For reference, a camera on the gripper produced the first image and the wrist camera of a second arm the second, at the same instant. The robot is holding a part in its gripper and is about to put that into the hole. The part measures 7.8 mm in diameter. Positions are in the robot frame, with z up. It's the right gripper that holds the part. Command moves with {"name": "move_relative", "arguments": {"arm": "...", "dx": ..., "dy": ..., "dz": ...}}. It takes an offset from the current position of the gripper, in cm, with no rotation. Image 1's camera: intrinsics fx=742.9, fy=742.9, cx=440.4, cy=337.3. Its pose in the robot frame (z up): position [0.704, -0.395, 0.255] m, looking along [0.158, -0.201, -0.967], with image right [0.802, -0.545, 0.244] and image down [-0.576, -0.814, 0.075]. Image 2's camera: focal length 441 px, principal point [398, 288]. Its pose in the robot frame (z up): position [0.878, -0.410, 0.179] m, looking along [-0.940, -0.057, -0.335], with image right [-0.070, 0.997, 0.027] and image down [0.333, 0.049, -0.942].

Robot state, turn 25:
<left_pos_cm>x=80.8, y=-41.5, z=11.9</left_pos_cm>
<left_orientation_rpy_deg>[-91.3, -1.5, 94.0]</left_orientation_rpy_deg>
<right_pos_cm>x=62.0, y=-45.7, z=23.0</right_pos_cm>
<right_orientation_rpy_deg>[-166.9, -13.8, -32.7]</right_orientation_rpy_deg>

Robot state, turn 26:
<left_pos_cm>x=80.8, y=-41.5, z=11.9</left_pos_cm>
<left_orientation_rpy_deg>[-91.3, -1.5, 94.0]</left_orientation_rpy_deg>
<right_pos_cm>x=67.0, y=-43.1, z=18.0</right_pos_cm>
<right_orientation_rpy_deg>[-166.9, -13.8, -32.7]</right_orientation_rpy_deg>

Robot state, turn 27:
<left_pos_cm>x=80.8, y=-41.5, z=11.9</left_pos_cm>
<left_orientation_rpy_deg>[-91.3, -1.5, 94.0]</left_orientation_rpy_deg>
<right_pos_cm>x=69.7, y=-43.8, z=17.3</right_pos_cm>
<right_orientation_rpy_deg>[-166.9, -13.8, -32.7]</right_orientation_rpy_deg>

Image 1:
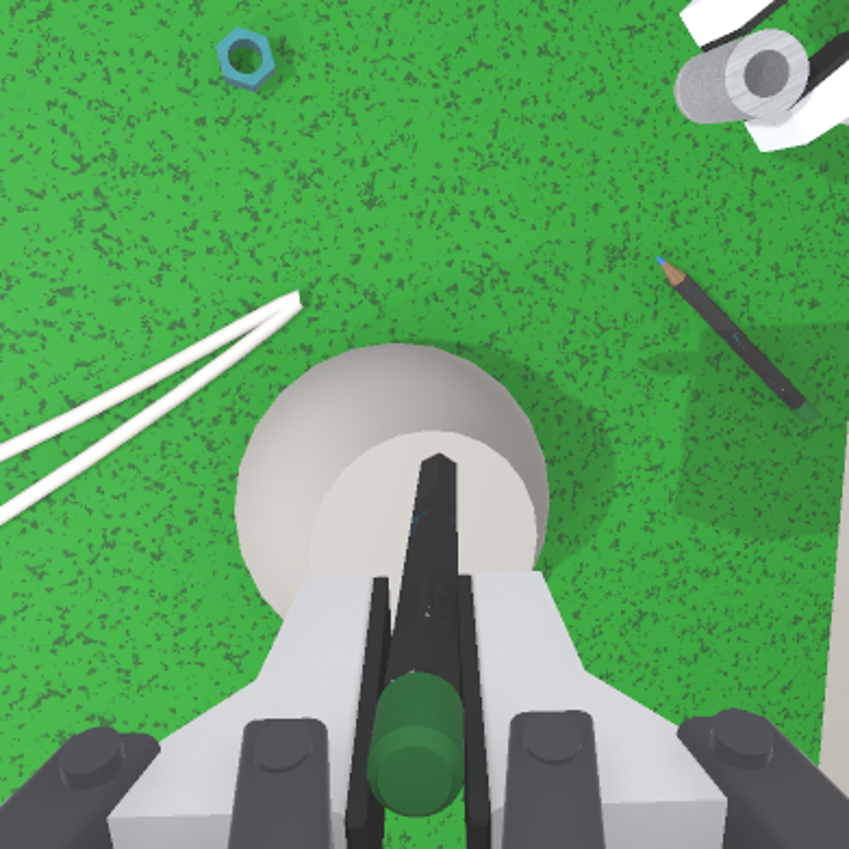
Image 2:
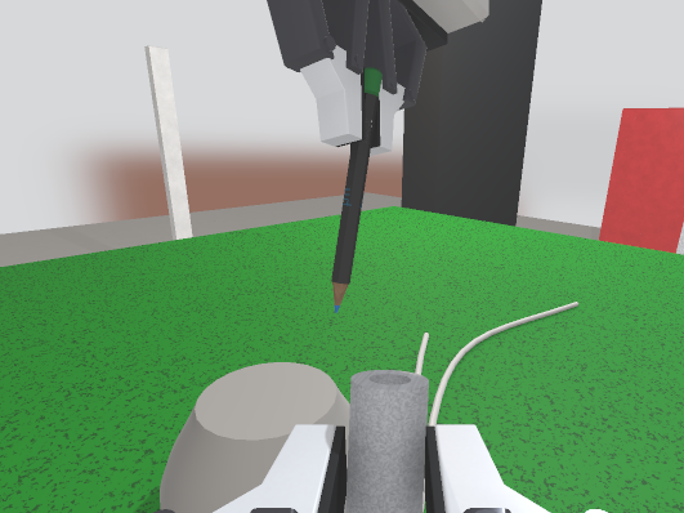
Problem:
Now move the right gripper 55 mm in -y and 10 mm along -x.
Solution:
{"name": "move_relative", "arguments": {"arm": "right", "dx": -1.0, "dy": -5.5, "dz": 0.0}}
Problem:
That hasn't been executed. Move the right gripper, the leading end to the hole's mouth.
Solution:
{"name": "move_relative", "arguments": {"arm": "right", "dx": 8.8, "dy": 2.9, "dz": 2.4}}
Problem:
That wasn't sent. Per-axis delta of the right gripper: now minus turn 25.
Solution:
x=7.7, y=1.9, z=-5.7
